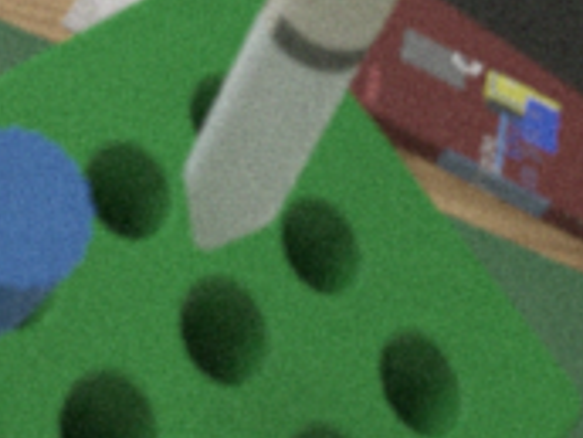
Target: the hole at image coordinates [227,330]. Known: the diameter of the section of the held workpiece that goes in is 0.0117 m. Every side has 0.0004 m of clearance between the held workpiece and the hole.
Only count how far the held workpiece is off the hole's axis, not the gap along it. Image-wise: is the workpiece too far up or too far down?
Too far up

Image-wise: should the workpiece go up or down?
Down

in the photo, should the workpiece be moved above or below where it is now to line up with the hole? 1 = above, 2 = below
2

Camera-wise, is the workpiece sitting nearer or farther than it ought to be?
nearer

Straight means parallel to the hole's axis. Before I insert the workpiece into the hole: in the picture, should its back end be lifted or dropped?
Dropped
